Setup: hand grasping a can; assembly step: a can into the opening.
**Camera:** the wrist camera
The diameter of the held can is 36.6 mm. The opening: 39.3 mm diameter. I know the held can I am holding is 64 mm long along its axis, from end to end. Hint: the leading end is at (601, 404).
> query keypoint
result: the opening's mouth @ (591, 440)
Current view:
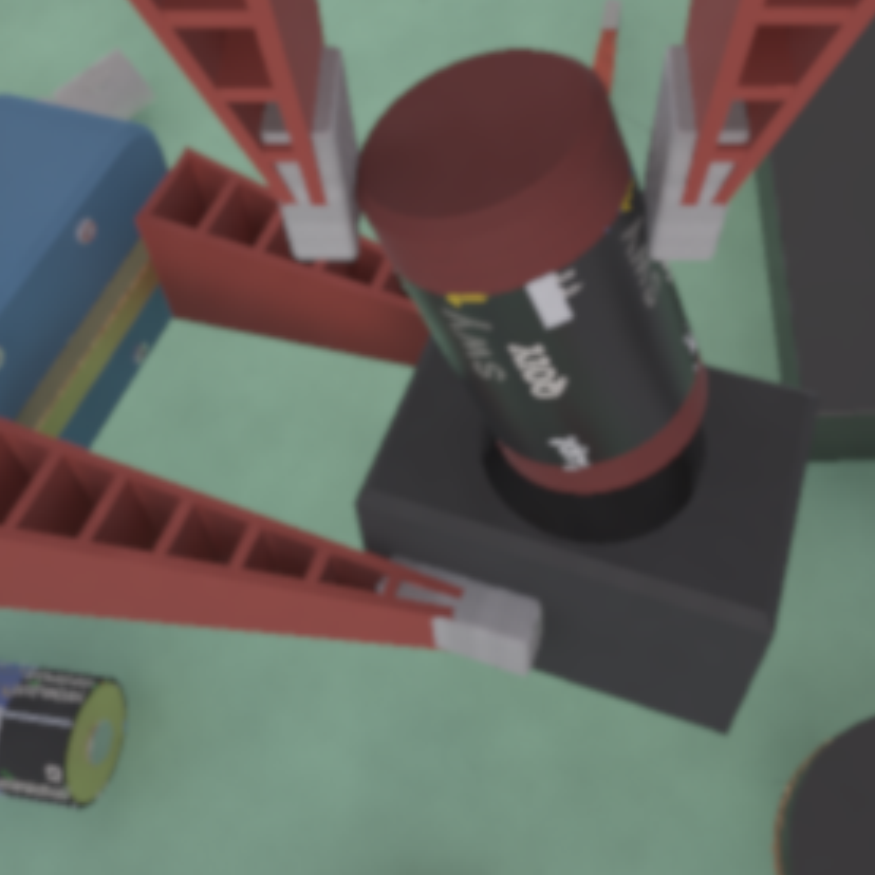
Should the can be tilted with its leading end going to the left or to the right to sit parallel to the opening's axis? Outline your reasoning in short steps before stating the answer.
Leading end at (601, 404)
50 mm back along its center line: (505, 200)
If it were straight, that would be at (626, 204)
The difference has a component of 121.8 px to the left
At about 7.28 px/mm, that's 121.8 / 7.28 = 16.7 mm
Its rear end leans asin(16.7 / 50) = 20° that way, so its leading end points to the right
Answer: left
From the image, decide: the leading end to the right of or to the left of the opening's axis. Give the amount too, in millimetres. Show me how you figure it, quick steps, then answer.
Leading end at (601, 404), opening at (591, 440)
Gap along the axis ≈ 8.1 mm
Pushed straight in, it lands at (598, 429)
Its miss has a component of 5.4 px to the right
Scale that way ≈ 5.81 px/mm
Offset = 5.4 / 5.81 = 0.9 mm
Answer: 0.9 mm right
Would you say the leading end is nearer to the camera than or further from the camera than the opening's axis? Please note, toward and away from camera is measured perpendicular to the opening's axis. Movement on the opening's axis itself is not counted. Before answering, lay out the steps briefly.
Leading end at (601, 404), opening at (591, 440)
Gap along the axis ≈ 8.1 mm
Pushed straight in, it lands at (598, 429)
Its miss has a component of 11.4 px further from the camera
Scale that way ≈ 4.94 px/mm
Offset = 11.4 / 4.94 = 2.3 mm
Answer: further
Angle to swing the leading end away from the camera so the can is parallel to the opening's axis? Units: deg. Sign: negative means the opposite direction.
1
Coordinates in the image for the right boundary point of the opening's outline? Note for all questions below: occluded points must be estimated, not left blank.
(706, 456)
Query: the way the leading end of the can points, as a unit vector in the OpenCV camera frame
[0.36, 0.65, 0.67]
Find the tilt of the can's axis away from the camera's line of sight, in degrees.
39
